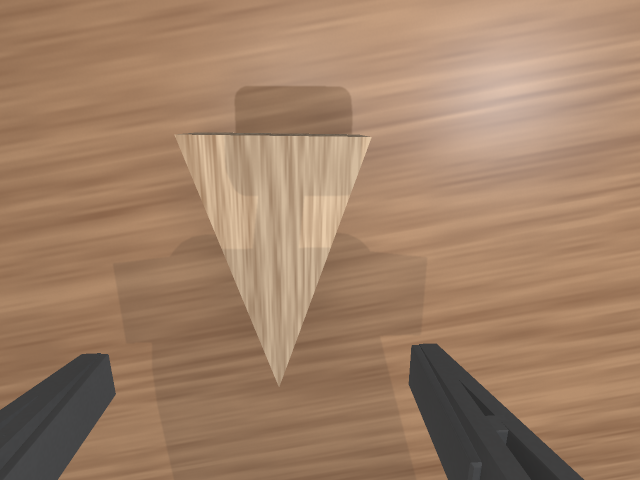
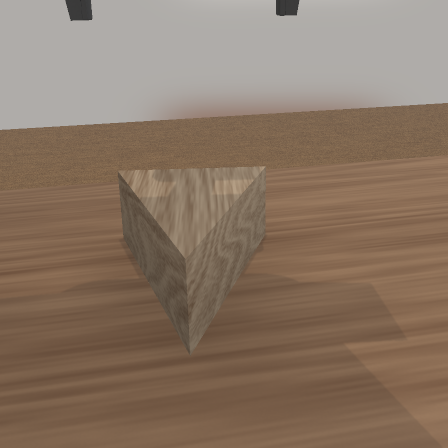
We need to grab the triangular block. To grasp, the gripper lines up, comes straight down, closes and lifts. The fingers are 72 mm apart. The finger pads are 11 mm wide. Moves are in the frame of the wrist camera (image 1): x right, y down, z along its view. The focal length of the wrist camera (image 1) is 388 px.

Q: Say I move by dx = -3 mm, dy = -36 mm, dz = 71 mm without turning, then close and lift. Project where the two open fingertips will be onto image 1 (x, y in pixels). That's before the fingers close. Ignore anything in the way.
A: [195, 231] and [363, 228]

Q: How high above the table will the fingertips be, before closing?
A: 32 mm

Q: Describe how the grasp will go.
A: It's held firmly, and lifts cleanly.
